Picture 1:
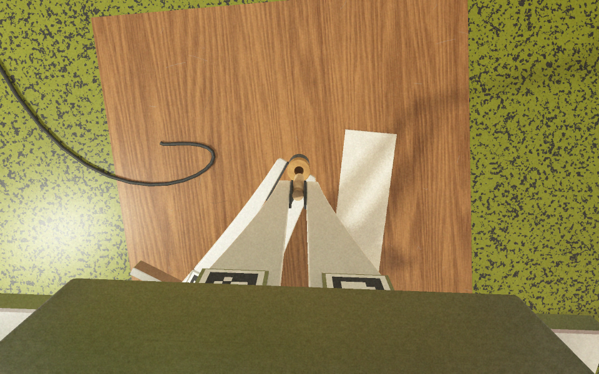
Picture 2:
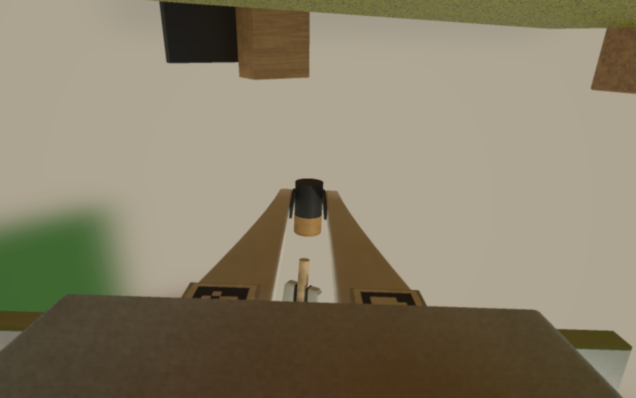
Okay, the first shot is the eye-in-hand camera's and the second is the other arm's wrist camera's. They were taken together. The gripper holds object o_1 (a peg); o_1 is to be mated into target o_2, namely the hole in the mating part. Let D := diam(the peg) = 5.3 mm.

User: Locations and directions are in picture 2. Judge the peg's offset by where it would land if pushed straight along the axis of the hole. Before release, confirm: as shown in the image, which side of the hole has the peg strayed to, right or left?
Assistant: Left
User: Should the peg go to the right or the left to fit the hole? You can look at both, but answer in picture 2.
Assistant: It should go to the right.
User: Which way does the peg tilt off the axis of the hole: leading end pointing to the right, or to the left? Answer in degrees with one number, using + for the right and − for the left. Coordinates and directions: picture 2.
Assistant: 2
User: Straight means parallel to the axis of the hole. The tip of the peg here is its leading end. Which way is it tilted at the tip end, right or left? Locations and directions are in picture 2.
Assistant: right
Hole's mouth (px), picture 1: (298, 171)
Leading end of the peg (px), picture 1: (299, 178)
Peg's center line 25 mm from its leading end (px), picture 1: (298, 193)
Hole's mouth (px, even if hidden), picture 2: (307, 231)
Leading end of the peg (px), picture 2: (304, 259)
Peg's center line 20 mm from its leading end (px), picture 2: (301, 296)
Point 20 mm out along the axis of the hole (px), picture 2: (306, 268)
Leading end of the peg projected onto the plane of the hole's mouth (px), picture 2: (305, 232)
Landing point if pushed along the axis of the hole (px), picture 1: (299, 173)
